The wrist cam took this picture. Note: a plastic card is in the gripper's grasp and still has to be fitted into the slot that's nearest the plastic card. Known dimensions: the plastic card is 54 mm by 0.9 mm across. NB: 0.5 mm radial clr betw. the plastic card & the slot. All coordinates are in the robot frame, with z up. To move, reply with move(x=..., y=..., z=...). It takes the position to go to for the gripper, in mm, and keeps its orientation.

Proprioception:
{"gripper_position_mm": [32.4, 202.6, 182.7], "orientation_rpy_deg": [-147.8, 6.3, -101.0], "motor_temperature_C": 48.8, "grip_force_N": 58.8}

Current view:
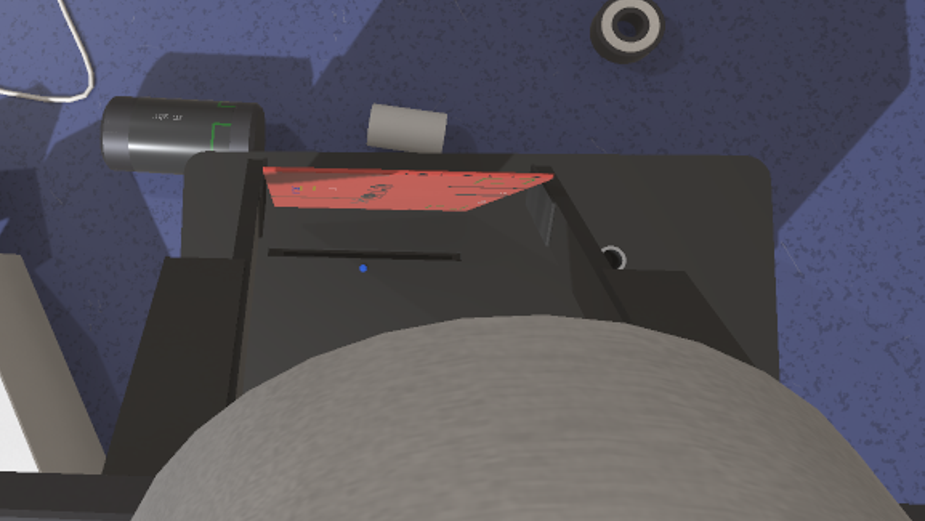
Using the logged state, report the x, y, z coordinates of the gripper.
[32.4, 202.6, 182.7]
